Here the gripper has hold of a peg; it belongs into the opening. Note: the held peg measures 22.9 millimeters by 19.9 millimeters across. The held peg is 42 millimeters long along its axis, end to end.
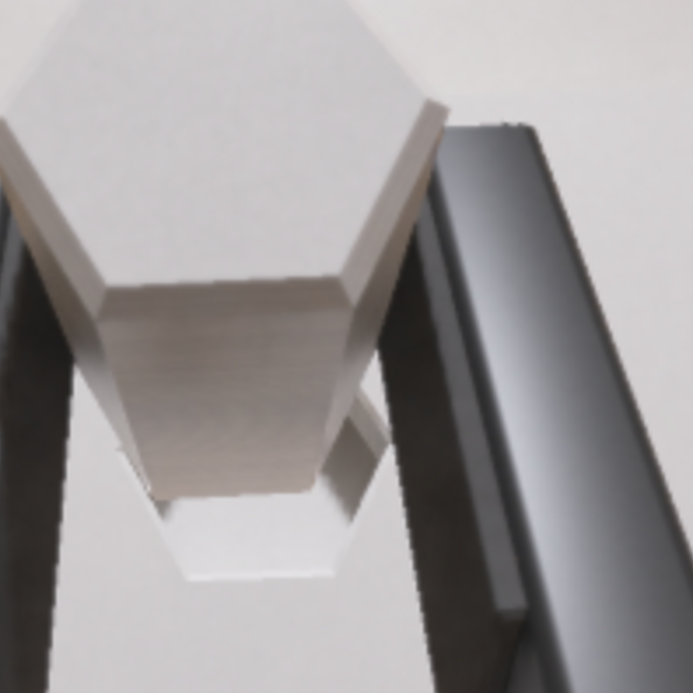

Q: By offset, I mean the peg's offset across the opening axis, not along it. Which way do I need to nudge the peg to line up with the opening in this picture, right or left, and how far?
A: Right, 2.2 mm

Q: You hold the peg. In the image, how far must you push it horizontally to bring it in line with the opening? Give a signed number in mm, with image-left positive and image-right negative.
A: -2.2 mm

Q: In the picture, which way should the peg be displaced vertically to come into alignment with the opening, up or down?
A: Up

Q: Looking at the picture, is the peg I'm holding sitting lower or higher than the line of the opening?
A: lower
